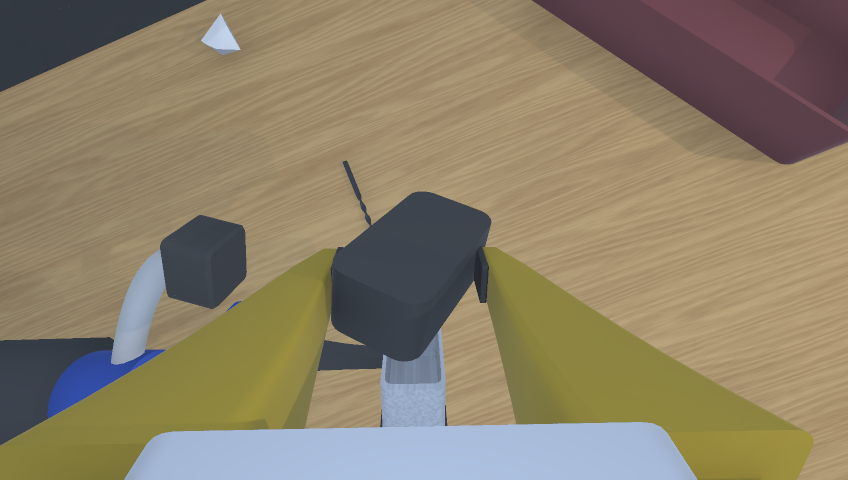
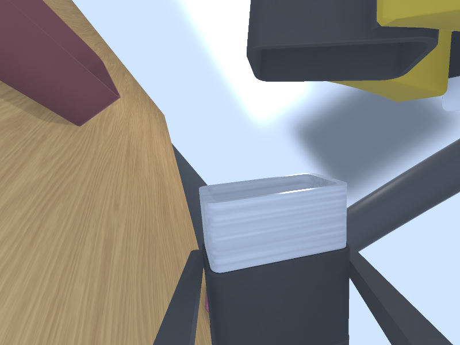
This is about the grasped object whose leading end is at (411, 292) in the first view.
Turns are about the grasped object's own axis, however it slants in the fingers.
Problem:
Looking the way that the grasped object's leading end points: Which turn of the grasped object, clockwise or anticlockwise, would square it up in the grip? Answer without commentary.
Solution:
Anticlockwise
